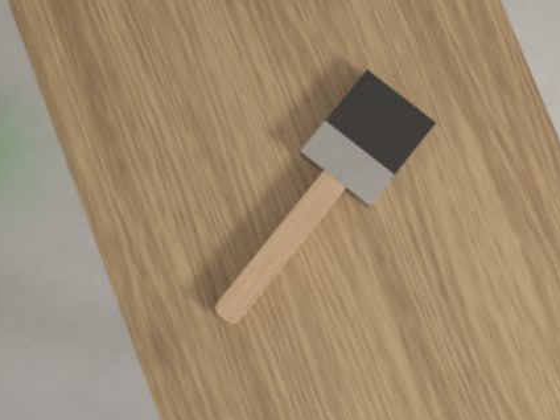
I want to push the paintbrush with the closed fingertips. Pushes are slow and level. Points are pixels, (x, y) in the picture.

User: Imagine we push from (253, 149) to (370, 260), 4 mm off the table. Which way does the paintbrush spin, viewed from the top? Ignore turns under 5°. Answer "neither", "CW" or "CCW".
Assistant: CCW
